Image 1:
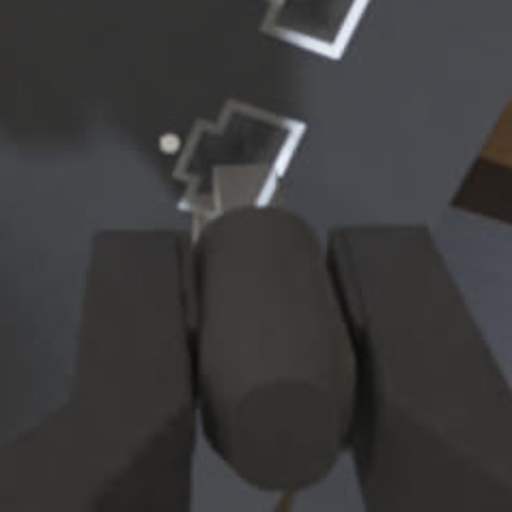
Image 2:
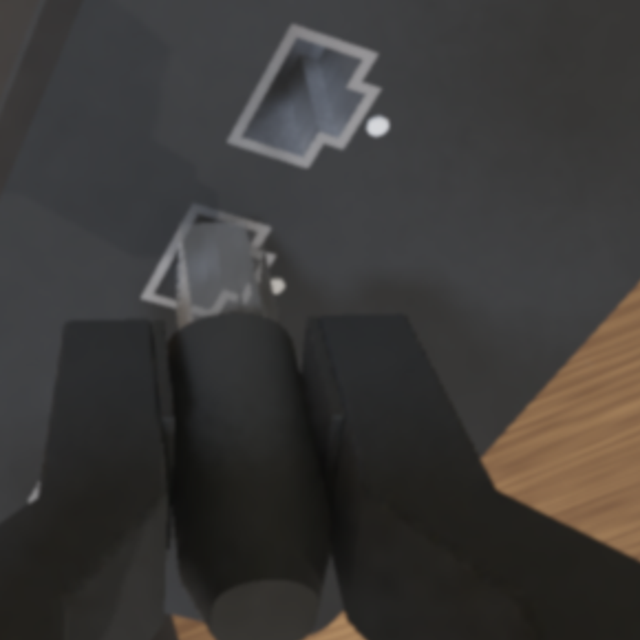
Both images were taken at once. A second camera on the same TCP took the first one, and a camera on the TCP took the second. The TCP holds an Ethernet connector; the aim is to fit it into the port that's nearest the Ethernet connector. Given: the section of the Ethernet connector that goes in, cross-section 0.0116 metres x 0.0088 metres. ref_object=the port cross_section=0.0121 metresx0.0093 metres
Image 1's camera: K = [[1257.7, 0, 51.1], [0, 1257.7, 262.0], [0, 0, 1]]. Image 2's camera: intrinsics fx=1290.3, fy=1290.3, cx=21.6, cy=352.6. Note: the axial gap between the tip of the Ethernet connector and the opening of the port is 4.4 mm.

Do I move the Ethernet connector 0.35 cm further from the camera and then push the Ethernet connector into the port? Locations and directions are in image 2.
No. Tilt the Ethernet connector's rear end 2.5° nearer to the camera, pivoting on its tip. Twist it 22.0° clockwise, as seen from its rear end. Then make that move, and push it straight in.
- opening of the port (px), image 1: (240, 166)
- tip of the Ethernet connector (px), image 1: (243, 213)
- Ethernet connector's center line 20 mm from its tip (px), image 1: (259, 298)
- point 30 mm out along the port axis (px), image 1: (273, 303)
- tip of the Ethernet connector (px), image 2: (209, 263)
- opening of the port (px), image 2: (204, 263)
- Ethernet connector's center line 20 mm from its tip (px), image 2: (231, 405)
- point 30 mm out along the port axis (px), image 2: (228, 469)
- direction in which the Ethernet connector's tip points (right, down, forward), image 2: [0.00, -0.72, 0.70]
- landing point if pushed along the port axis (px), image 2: (206, 237)
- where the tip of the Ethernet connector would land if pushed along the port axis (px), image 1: (239, 195)
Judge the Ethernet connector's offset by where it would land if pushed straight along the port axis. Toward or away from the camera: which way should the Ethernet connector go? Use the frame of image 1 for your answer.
Toward the camera
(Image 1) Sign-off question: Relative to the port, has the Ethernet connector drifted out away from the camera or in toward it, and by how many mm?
Out away from the camera, 3.5 mm
